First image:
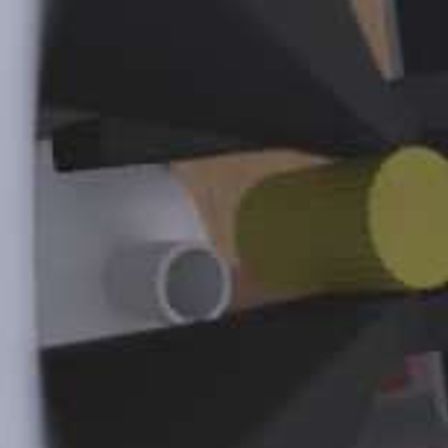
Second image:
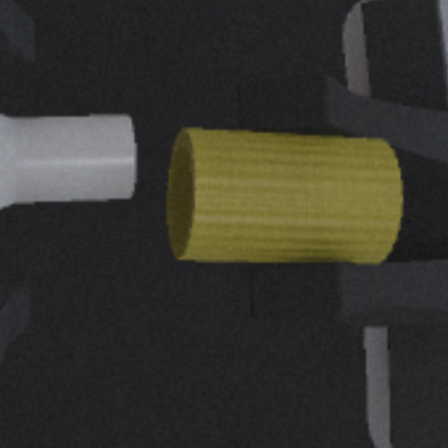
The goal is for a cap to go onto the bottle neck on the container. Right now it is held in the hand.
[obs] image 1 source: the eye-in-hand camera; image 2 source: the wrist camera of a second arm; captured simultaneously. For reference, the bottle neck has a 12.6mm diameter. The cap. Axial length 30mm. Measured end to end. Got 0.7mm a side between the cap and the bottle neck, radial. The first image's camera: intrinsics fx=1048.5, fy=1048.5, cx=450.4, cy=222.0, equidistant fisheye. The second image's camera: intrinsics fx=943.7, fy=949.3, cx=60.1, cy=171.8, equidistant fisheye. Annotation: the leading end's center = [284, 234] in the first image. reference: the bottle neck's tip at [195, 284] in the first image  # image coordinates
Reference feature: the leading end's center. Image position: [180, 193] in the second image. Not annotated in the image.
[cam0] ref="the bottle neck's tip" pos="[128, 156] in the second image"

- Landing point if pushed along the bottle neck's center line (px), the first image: [265, 234]
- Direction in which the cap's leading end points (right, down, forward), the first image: [-0.71, 0.08, 0.70]
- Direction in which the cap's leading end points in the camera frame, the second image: [-1.00, -0.04, -0.09]
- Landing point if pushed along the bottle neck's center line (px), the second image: [146, 195]
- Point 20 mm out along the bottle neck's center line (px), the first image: [275, 290]
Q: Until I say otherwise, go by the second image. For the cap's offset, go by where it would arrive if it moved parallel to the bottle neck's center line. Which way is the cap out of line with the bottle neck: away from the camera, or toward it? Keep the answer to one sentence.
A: It is out of line toward the camera.
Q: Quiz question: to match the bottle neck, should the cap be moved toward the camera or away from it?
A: Away from it
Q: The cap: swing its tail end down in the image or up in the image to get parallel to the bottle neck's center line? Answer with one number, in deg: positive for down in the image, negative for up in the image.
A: -4
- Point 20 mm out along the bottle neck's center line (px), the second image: [254, 153]
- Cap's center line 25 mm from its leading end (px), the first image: [398, 220]
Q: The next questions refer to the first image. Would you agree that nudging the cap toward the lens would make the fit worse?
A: No
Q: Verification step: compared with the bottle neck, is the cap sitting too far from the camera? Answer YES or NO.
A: YES
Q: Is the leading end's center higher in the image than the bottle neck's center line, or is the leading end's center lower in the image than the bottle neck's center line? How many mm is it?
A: Higher, 8 mm
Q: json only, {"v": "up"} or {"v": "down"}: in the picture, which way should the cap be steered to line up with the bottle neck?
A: {"v": "down"}
